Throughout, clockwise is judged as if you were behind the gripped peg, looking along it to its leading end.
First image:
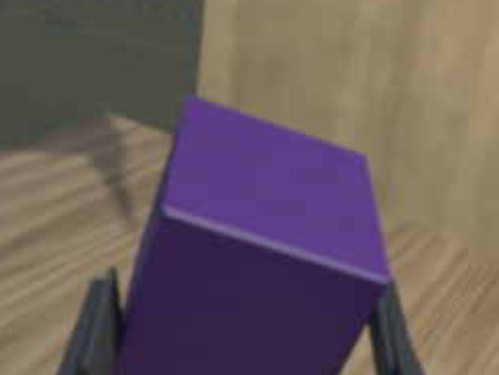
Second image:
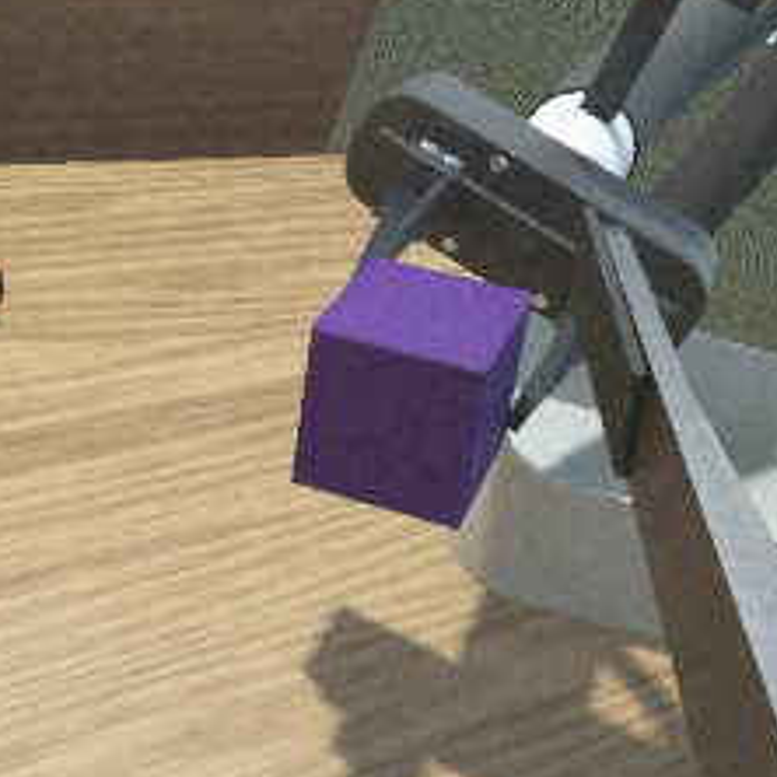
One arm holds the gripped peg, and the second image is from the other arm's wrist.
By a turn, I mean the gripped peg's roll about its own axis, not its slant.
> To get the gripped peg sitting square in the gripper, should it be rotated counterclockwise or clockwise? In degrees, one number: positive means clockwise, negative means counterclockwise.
-20.1
